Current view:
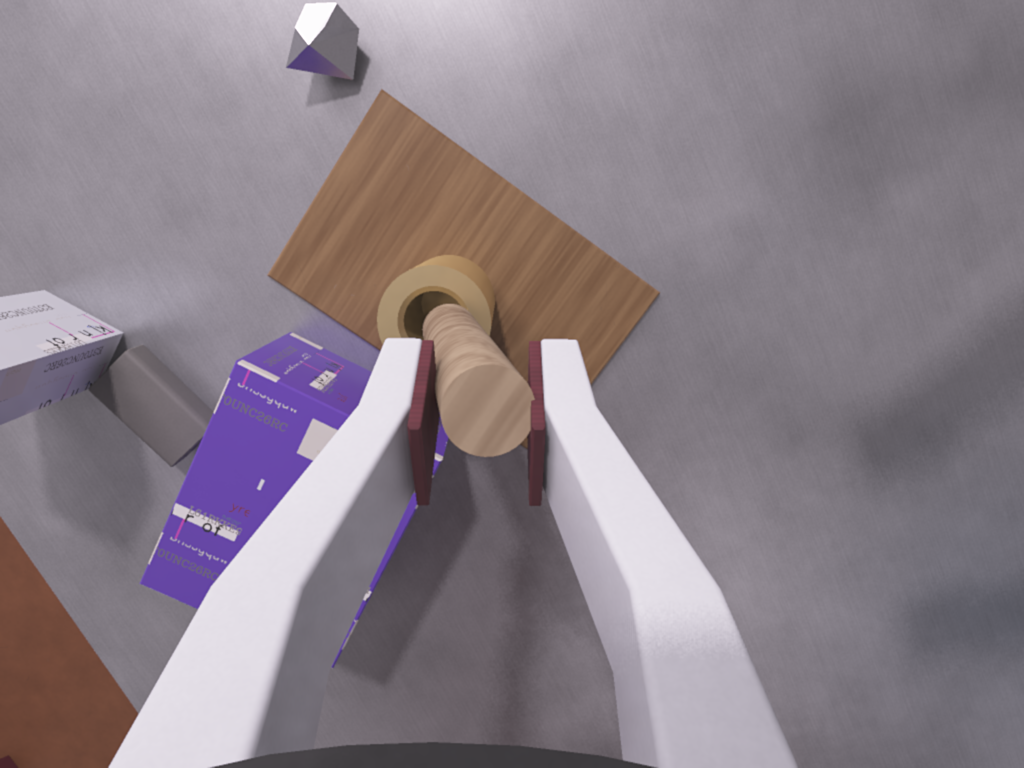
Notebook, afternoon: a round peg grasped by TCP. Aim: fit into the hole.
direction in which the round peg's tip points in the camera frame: [-0.16, -0.22, 0.96]
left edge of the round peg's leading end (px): (422, 331)
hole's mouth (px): (434, 322)
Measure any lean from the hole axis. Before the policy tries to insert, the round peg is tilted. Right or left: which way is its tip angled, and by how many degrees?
Left, 9 degrees
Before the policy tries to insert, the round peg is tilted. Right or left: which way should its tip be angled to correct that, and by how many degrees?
Right, 9 degrees
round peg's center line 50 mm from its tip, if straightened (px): (432, 364)
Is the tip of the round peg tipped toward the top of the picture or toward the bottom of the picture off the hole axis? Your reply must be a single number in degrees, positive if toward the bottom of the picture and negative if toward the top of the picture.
1
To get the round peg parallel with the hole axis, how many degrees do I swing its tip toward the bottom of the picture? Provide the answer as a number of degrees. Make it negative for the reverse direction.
-1
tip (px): (449, 330)
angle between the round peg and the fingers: 28°
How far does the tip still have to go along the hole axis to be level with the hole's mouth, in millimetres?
Hard to tell from nearly end-on: about 0 to 12 mm. A look from the side would settle it.
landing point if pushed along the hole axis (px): (451, 328)
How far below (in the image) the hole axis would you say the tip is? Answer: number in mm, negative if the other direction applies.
1.7
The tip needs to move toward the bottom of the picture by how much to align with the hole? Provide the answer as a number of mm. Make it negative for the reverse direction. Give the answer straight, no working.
-1.7
